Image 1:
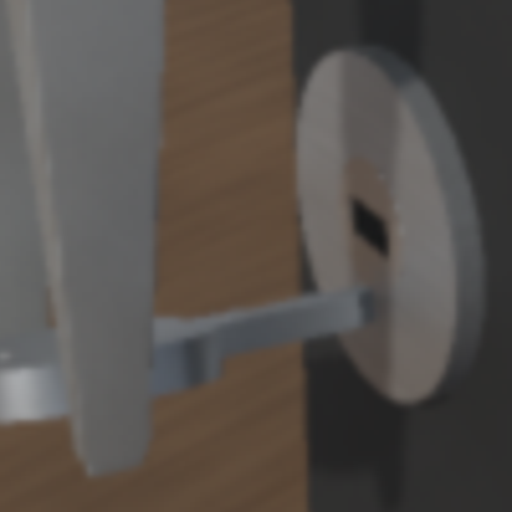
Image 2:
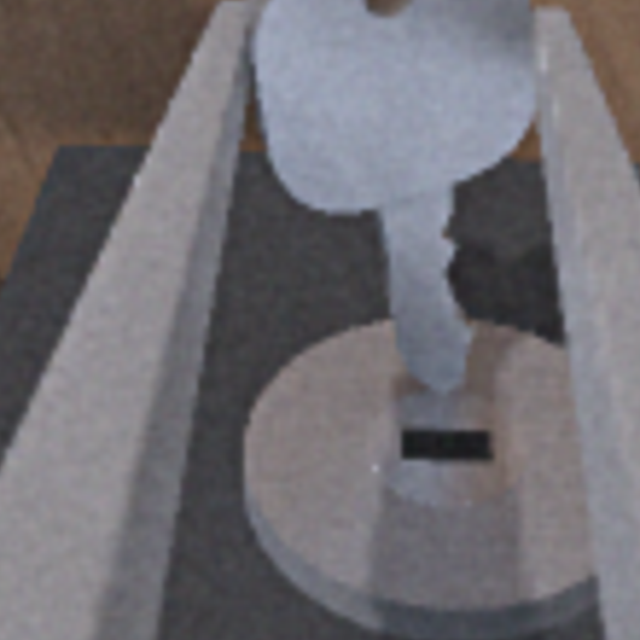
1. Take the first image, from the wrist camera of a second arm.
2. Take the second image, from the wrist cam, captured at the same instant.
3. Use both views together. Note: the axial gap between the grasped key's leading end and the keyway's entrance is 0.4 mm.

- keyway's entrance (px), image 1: (370, 226)
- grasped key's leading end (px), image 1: (368, 303)
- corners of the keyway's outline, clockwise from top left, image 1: (351, 194), (388, 222), (388, 260), (352, 231)
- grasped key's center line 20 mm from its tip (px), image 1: (168, 345)
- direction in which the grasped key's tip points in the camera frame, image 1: [0.87, -0.13, 0.48]
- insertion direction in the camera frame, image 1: [0.93, -0.17, 0.32]
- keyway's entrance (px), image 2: (446, 445)
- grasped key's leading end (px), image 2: (444, 377)
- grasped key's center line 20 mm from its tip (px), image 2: (409, 160)
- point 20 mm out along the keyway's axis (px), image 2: (453, 201)
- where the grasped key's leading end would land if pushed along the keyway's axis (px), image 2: (444, 382)
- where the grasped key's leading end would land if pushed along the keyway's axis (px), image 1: (371, 302)
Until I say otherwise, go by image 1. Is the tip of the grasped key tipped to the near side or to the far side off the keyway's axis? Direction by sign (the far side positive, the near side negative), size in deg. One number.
10
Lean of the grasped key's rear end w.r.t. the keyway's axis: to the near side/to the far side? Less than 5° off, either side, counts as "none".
near side
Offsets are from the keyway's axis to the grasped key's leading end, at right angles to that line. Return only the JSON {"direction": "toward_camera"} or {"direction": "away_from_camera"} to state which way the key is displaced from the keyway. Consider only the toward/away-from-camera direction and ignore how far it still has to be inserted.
{"direction": "away_from_camera"}
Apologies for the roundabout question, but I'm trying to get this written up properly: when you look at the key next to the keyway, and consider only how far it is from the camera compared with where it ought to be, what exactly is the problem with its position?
It's too far from the camera
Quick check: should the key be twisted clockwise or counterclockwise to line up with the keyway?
clockwise
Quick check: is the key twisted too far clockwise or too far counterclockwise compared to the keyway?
counterclockwise
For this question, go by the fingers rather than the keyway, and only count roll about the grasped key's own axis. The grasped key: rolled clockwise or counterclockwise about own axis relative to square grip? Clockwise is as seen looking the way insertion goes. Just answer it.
counterclockwise
